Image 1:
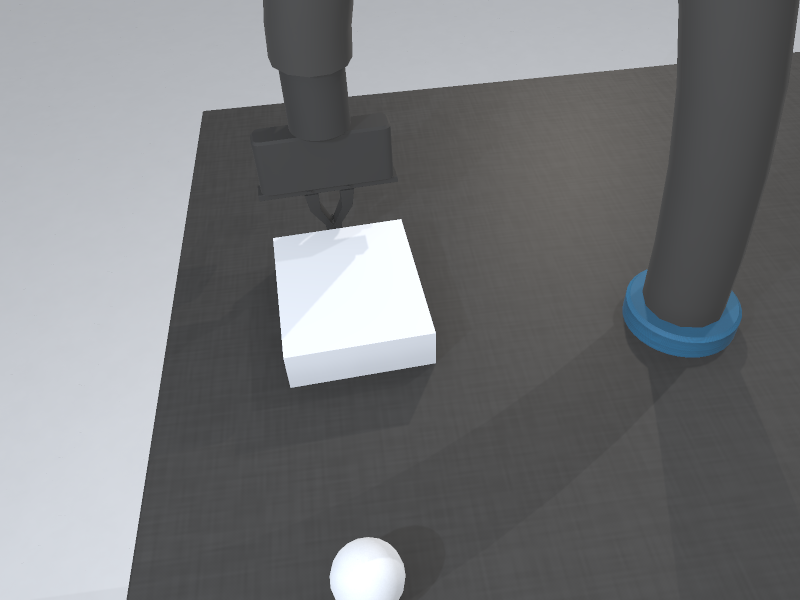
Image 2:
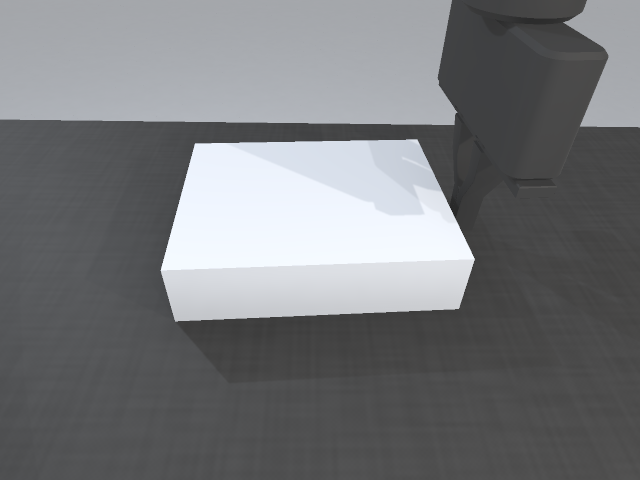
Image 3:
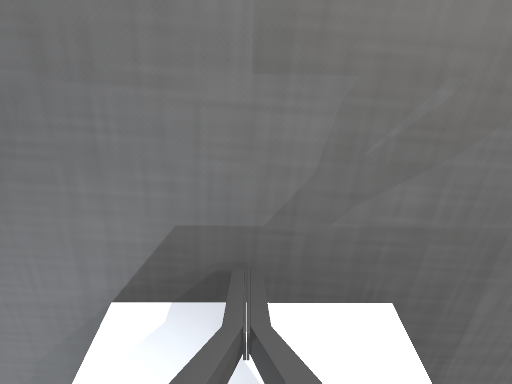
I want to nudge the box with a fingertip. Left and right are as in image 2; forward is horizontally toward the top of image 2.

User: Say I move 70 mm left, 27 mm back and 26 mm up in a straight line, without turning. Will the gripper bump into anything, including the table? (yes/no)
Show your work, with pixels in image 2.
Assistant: Path of the gripper's tip: (459, 225) to (349, 215)
Height above the table: 7 mm to 33 mm
After 13 mm, a finger hits the box at (437, 182).
Answer: yes
